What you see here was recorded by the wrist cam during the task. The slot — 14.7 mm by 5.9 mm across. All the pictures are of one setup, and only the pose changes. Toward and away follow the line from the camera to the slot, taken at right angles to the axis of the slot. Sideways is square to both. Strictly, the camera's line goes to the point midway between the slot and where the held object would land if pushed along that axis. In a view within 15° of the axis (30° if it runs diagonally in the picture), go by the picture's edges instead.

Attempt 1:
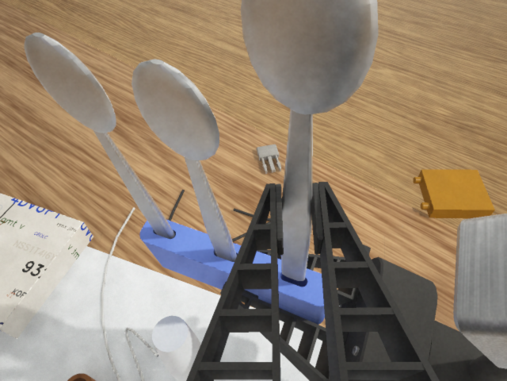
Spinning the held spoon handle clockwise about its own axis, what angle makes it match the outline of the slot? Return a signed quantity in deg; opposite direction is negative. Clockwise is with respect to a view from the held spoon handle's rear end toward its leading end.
0
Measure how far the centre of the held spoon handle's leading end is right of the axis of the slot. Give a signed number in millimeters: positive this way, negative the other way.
-0.4
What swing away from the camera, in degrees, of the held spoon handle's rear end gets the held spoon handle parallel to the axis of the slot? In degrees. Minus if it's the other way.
0
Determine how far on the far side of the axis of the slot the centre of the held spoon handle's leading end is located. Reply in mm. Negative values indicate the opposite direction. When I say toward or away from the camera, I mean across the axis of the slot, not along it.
0.7
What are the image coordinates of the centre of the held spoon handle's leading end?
[293, 276]

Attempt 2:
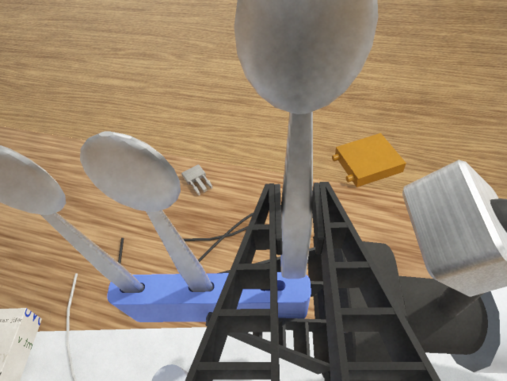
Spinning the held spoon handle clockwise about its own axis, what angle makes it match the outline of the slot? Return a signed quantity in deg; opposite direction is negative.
0
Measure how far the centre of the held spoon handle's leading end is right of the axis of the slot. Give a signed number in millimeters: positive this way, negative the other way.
11.6
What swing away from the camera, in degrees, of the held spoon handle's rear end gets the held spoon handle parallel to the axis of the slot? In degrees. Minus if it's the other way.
0
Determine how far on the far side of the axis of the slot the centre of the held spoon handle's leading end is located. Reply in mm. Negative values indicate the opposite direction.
1.4
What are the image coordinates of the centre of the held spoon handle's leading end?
[293, 276]

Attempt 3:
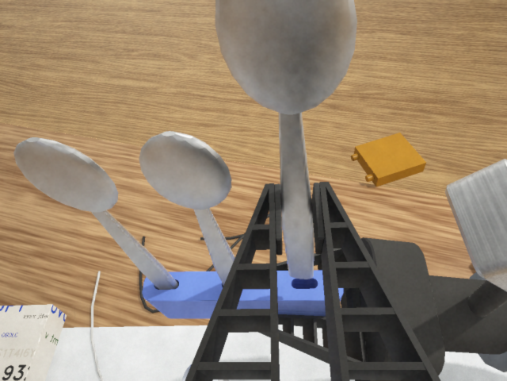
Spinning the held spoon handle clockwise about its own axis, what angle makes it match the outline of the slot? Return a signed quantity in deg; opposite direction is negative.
-6
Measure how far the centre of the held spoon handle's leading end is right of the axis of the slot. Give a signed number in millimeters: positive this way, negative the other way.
-1.8
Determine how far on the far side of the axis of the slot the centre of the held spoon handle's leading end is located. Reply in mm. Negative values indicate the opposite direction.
-0.9
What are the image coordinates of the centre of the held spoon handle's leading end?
[301, 276]

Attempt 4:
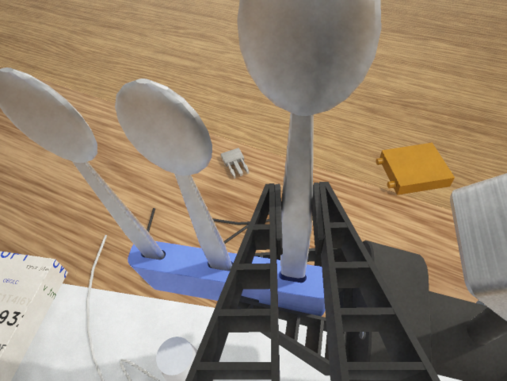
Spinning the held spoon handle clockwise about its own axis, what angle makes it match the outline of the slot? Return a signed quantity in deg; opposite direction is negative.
0
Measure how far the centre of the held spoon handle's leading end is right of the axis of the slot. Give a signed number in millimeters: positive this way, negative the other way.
0.1
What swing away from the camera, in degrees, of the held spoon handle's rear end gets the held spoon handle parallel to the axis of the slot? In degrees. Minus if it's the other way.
0
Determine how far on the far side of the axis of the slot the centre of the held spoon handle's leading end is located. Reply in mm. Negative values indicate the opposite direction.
0.2
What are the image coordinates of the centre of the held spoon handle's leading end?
[292, 275]

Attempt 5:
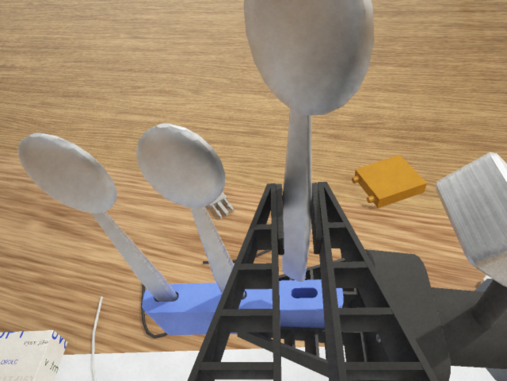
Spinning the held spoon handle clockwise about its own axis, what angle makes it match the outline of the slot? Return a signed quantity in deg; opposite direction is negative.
-29
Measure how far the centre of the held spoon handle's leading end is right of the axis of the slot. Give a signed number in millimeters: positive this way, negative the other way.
-5.3
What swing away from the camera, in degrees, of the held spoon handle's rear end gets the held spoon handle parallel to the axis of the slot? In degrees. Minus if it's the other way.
5
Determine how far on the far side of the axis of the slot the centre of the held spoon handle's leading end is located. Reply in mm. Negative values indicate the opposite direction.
2.8
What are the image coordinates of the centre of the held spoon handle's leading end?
[293, 276]

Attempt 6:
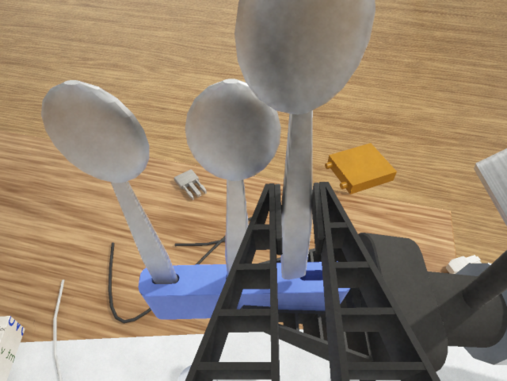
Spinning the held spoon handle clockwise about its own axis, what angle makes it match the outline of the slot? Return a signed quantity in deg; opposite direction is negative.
7
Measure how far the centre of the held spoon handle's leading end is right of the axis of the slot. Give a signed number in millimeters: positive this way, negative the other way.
-9.1
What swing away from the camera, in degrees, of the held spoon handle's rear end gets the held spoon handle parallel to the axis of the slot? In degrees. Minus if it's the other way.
4
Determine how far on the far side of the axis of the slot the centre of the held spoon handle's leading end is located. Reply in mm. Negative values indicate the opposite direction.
-6.1
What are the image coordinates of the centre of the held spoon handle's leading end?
[293, 276]

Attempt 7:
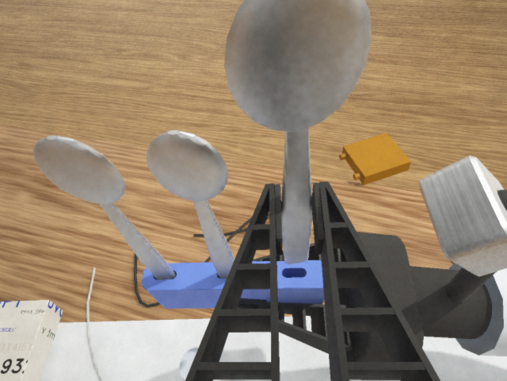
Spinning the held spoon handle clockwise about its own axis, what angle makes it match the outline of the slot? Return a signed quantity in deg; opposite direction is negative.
8
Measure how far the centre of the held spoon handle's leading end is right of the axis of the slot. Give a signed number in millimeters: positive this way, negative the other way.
0.9
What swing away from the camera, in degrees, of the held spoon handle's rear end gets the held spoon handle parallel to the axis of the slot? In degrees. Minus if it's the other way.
6
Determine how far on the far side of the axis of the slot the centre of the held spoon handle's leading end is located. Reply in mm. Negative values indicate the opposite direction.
-2.3
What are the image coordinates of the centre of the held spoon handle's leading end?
[296, 261]

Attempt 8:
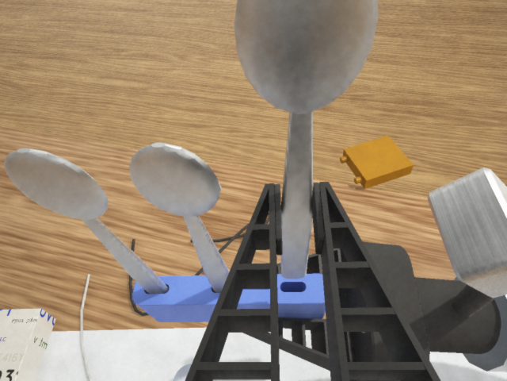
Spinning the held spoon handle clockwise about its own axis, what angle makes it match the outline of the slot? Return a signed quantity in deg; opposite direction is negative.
0
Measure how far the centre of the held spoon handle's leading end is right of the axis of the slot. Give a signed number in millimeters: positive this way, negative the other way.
0.0
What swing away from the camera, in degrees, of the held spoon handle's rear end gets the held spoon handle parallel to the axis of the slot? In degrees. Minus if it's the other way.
0
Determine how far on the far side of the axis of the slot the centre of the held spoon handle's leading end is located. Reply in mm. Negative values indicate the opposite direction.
0.0
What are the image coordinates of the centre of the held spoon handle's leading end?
[293, 276]
